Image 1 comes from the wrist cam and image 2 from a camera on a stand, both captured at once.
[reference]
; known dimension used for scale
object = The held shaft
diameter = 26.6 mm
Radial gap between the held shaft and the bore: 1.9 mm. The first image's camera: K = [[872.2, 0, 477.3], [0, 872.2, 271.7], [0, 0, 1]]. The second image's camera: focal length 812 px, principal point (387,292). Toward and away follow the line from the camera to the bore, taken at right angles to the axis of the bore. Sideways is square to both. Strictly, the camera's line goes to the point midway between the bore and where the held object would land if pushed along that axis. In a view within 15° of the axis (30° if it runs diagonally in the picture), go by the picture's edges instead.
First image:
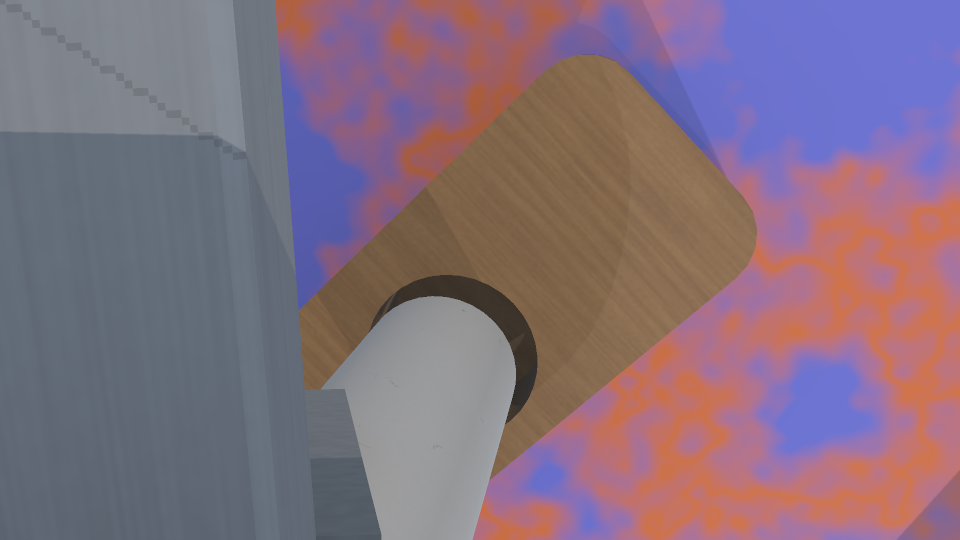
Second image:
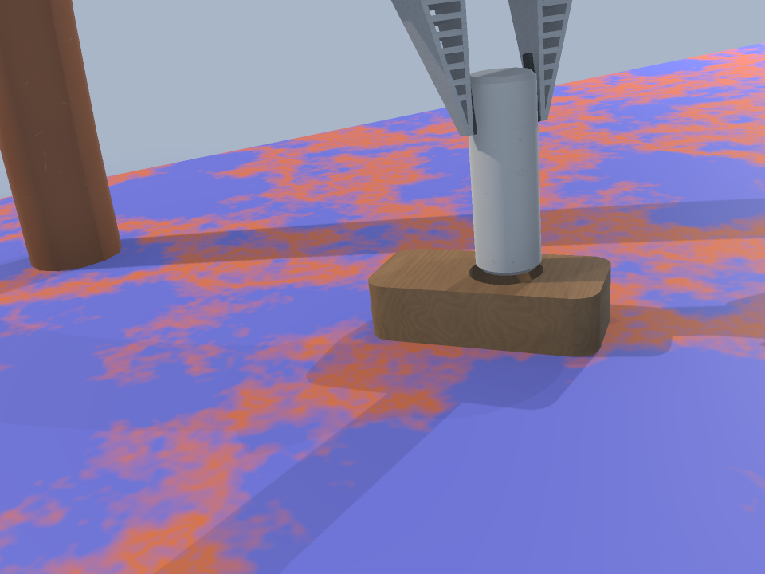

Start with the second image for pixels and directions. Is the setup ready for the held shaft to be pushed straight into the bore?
Yes. It's lined up and straight, so guide it straight in.
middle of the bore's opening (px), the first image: (450,359)
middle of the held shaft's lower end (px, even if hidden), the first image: (440,367)
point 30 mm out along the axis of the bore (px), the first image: (414,430)
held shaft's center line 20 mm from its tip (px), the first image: (416,413)
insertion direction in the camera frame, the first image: [0.14, -0.24, 0.96]
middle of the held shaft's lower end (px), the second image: (508,265)
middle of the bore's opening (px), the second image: (505,270)
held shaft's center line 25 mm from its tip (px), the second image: (506,206)
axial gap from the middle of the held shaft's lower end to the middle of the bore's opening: 2.6 mm
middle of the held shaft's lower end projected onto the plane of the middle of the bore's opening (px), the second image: (508,271)
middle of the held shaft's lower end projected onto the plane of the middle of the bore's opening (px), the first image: (443,362)
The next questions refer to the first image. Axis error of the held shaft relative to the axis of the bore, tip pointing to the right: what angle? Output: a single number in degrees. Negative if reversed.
0
